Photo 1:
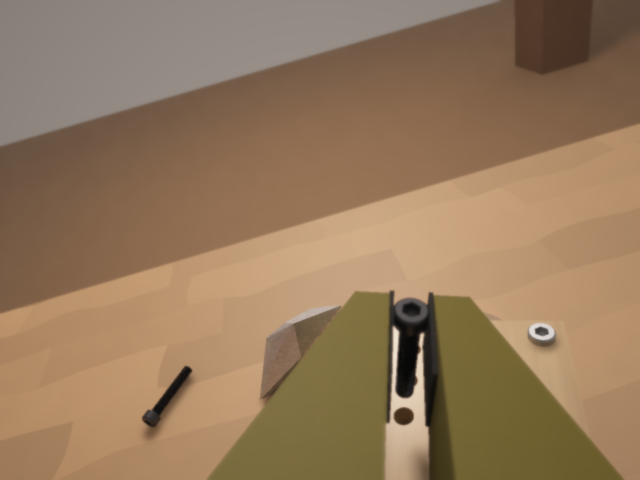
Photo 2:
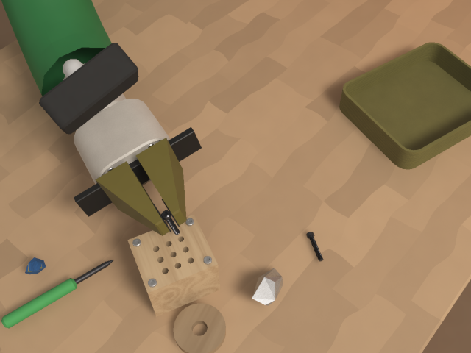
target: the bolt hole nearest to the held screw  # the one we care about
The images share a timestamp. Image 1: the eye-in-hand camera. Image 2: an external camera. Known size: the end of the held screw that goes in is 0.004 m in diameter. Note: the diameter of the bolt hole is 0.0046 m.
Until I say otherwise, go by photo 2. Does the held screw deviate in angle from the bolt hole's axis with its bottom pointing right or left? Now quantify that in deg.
12 deg right

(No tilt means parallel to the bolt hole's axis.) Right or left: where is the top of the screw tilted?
left

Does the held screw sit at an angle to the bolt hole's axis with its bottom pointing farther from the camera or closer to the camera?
closer

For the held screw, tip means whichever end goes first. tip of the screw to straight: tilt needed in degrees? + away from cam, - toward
+3°

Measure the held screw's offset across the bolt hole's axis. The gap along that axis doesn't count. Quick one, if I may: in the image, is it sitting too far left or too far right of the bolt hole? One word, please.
left

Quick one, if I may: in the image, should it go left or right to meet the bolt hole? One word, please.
right
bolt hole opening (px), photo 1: (403, 416)
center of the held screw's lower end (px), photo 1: (404, 390)
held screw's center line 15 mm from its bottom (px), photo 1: (408, 347)
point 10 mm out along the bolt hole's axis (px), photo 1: (397, 386)
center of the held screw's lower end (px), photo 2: (177, 232)
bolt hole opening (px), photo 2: (180, 239)
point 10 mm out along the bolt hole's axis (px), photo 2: (179, 232)
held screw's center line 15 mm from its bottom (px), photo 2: (170, 221)
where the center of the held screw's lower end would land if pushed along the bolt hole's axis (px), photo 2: (178, 239)
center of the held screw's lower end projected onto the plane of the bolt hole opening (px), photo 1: (410, 419)

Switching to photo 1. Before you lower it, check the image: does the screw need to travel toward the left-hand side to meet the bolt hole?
Yes

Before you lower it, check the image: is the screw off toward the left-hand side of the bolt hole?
No
